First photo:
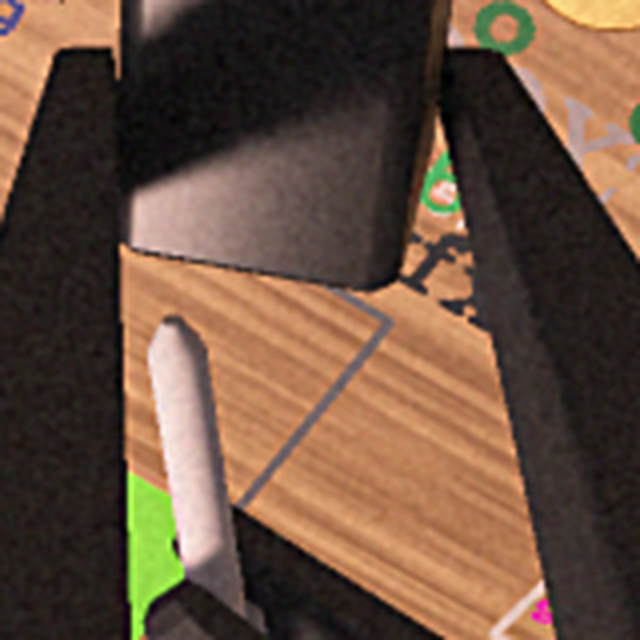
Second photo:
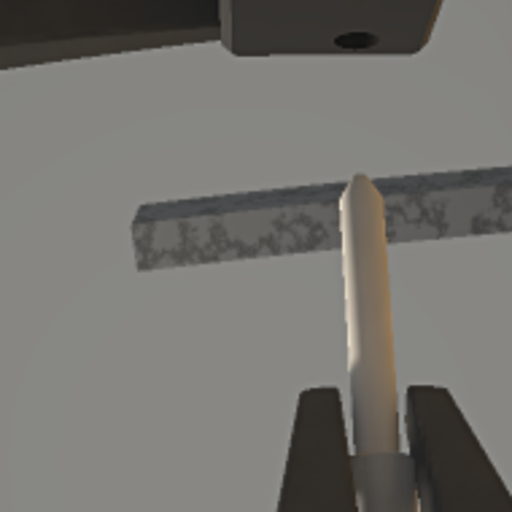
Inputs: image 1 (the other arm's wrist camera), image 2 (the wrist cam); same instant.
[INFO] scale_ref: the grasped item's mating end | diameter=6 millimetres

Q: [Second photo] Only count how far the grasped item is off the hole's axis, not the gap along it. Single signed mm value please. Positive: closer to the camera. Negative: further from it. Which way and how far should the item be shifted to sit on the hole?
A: 4
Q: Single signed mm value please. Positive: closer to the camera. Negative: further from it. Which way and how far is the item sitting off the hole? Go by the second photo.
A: -4
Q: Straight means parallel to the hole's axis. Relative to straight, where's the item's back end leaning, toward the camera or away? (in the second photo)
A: It's leaning toward the camera.
